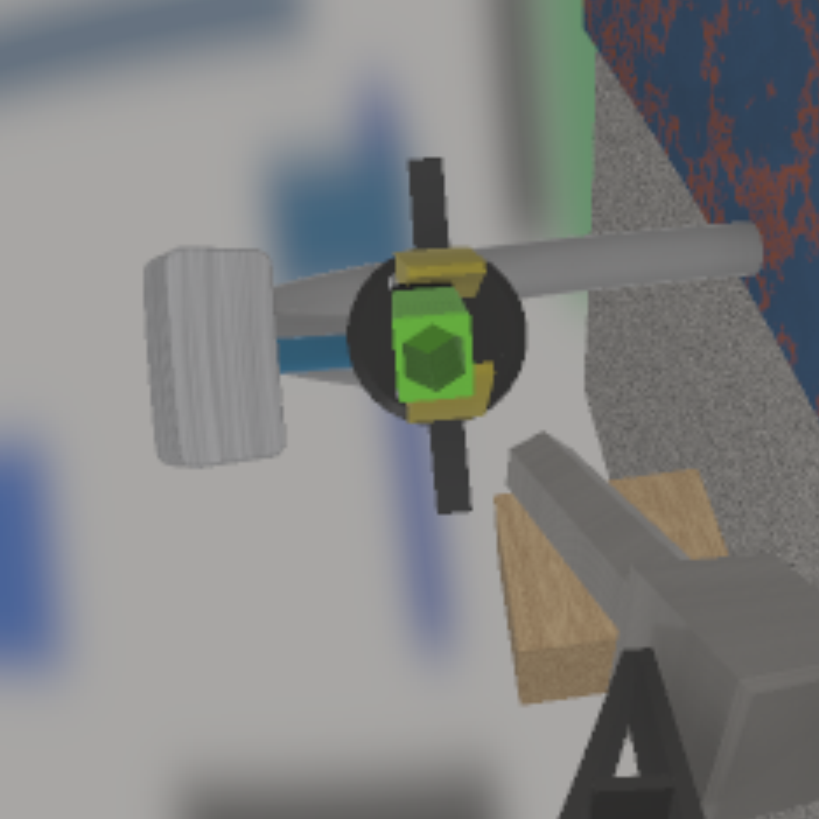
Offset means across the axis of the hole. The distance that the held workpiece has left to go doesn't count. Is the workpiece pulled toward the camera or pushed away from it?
pushed
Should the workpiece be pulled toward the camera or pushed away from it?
pulled
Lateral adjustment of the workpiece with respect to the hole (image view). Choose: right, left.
Left
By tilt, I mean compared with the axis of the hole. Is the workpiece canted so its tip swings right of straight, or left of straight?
Left
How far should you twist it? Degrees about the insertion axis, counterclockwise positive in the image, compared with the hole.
+9
